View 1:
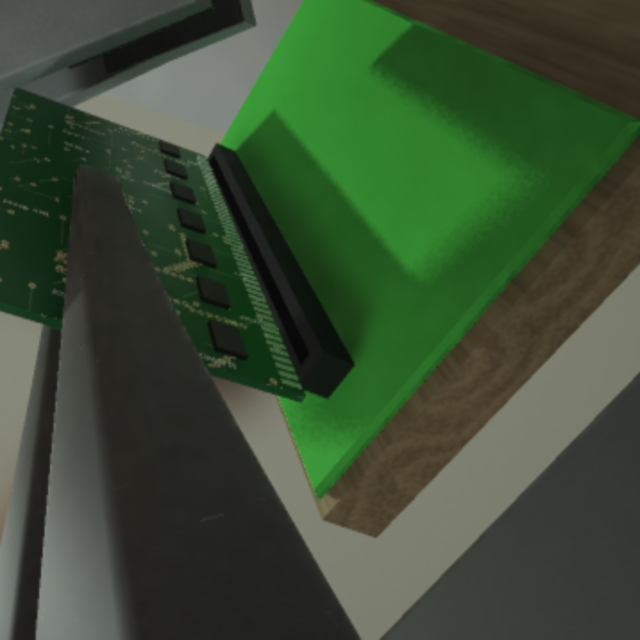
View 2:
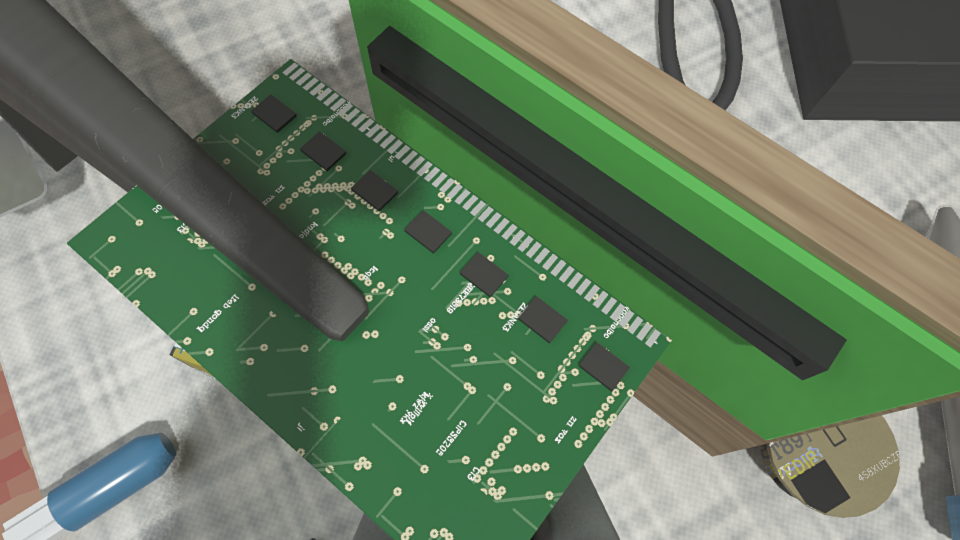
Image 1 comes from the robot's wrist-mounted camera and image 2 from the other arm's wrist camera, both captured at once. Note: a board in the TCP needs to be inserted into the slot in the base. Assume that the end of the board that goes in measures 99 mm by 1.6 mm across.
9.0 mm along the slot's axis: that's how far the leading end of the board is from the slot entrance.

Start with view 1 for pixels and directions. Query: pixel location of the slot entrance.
[246, 232]
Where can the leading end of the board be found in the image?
[240, 244]
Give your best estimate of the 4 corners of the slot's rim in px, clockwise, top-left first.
[214, 155], [307, 349], [298, 361], [209, 163]
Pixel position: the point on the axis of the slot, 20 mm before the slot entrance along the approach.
[177, 203]
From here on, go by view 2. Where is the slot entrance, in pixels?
[572, 204]
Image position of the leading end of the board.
[467, 190]
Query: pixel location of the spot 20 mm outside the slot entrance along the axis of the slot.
[509, 278]
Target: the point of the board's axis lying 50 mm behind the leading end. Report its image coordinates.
[290, 375]
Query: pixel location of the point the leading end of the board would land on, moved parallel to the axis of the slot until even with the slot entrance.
[494, 160]
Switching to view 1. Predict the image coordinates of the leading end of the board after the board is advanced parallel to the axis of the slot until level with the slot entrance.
[274, 258]
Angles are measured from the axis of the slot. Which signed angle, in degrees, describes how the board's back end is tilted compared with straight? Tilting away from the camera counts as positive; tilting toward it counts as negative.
+2°
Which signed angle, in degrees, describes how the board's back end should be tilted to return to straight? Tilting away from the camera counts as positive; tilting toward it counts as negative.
-2°
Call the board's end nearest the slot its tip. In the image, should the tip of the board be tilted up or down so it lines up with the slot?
down
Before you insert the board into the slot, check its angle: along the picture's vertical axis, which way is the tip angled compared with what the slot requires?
Up
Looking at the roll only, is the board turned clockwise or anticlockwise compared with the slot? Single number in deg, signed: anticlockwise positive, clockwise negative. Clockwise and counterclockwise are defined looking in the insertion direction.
-1
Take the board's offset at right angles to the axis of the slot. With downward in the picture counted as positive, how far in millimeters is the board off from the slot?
+3.1 mm
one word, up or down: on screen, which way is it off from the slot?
down
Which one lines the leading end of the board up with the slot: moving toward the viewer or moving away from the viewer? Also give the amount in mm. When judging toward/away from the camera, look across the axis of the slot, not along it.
away, 19.4 mm
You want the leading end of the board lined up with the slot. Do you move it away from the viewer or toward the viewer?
away
